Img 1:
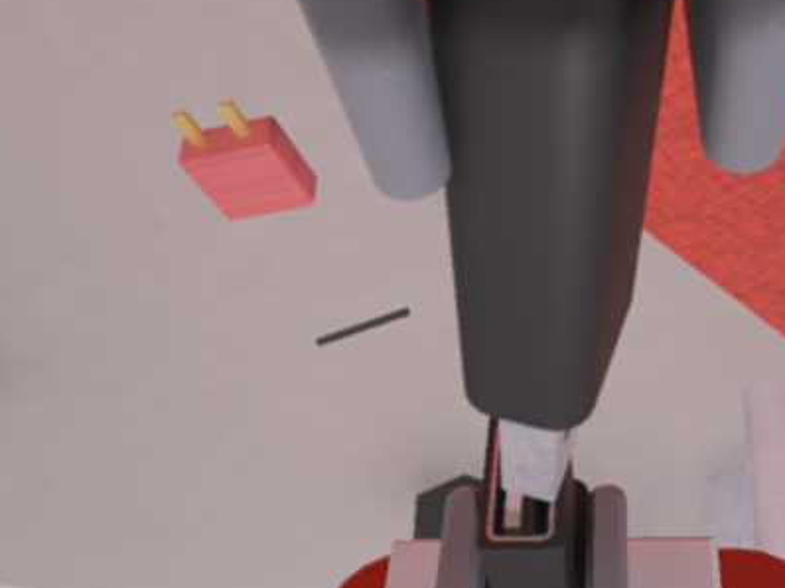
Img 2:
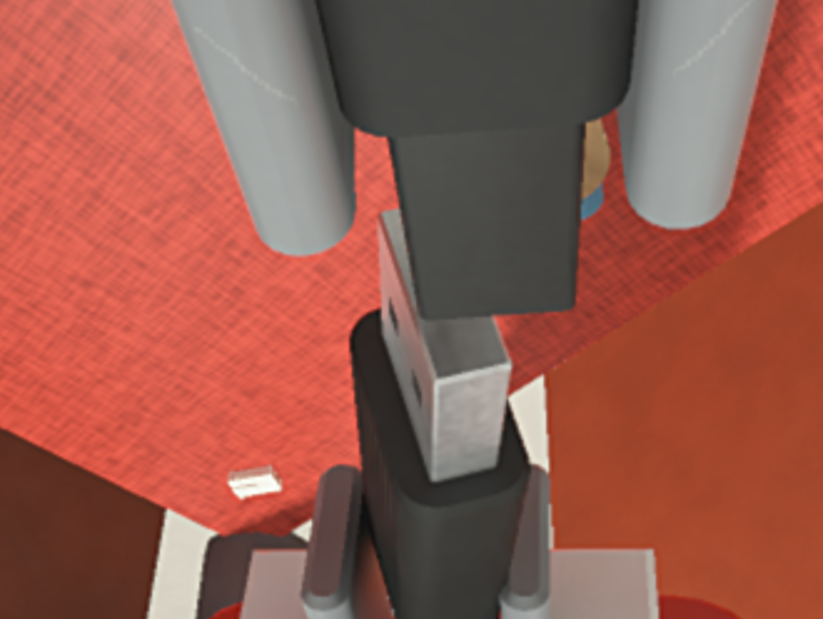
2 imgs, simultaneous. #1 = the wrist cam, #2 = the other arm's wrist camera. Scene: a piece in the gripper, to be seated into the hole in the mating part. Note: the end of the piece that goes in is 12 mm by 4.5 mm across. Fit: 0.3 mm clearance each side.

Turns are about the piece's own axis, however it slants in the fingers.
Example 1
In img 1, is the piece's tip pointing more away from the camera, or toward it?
Away
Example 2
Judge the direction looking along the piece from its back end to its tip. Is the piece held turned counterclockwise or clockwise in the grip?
Clockwise
